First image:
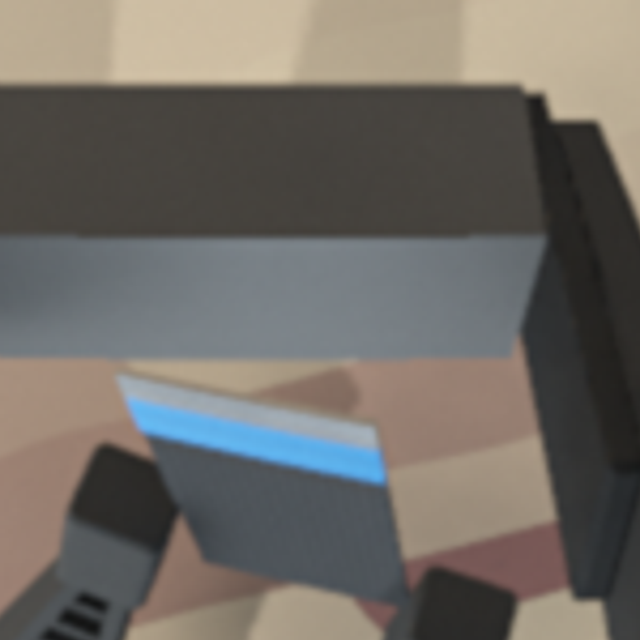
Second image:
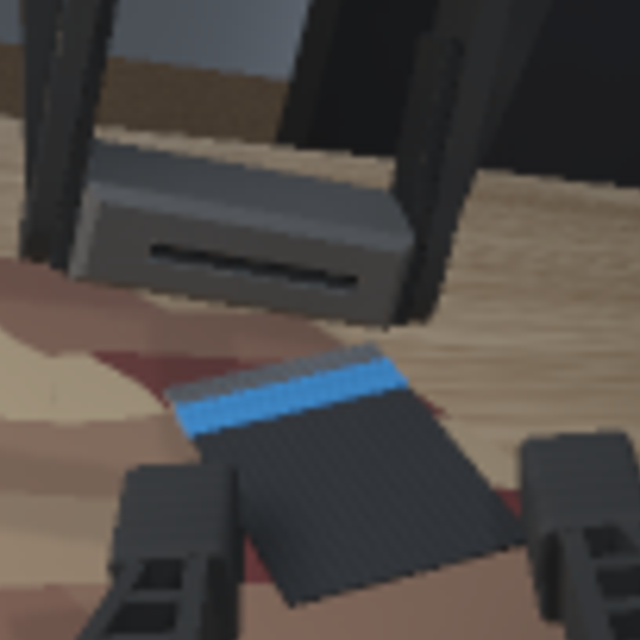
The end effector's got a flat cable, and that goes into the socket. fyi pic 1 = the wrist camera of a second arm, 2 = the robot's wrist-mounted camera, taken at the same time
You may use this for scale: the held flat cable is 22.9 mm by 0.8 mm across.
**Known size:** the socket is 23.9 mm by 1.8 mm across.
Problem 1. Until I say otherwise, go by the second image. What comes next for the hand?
Tilt the flat cable's back end 9.5° to the left and 2.9° nearer to the camera, pivoting on its tip. Turn it 18.5° clockwise, as seen from its back end. Shift the flat cable 2 mm to the right and 2 mm nearer to the camera. Then guide it straight in.

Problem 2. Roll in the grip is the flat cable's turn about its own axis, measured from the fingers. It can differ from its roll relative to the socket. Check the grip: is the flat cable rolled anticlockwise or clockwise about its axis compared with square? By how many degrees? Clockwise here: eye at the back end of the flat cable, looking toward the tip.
0.8° clockwise

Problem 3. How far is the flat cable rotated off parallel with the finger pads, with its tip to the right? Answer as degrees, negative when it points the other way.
-18.6

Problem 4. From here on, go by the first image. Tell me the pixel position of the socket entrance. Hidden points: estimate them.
(249, 292)

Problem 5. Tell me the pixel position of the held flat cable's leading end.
(242, 397)

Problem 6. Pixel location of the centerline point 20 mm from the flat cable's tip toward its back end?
(278, 502)

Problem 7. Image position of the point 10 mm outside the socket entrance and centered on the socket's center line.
(248, 362)

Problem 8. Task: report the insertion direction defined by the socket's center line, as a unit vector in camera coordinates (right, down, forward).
[0.01, -0.67, -0.74]

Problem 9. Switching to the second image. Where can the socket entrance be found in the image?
(254, 268)

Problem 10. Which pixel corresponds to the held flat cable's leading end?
(270, 368)

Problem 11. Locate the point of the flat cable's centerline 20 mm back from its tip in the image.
(335, 461)

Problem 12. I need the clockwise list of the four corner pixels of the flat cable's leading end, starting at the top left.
(165, 388), (372, 341), (373, 348), (166, 395)

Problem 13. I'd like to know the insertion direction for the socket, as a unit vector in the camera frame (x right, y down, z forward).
[-0.14, -0.43, 0.89]

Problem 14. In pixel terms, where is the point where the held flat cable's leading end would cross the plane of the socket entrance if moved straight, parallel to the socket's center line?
(245, 287)

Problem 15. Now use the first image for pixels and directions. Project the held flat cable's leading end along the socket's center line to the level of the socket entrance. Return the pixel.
(242, 264)
